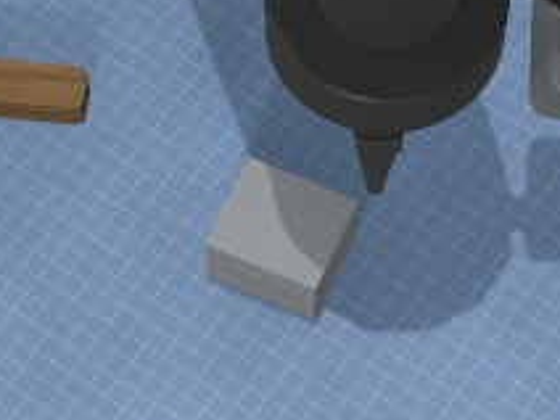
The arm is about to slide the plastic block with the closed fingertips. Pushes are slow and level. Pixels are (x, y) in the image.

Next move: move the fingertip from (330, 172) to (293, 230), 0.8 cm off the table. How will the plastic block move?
It slides along with almost no turn.
